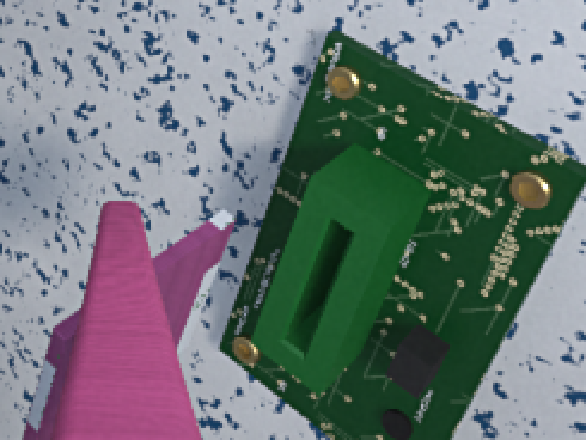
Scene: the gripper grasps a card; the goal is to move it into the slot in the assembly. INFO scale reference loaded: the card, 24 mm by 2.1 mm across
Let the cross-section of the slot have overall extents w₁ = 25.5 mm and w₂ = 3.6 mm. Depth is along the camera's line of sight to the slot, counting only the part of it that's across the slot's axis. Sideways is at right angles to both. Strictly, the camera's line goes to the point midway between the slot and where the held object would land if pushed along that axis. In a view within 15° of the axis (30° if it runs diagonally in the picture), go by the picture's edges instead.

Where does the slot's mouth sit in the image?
(315, 289)
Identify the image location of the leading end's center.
(206, 279)
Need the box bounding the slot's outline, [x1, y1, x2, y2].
[282, 220, 350, 355]
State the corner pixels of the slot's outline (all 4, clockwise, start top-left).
(329, 220), (350, 234), (301, 355), (282, 340)
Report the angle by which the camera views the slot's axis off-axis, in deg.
43°
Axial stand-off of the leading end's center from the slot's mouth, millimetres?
24.1 mm
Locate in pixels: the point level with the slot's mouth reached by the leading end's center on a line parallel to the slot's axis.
(298, 206)
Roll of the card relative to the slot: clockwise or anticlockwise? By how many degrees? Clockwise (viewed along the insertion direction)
Clockwise, 2°
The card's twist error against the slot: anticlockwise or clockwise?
The twist error is clockwise.
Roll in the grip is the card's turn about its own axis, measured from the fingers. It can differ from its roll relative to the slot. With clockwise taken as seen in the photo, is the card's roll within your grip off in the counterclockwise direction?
No
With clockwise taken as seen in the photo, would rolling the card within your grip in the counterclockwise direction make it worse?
No
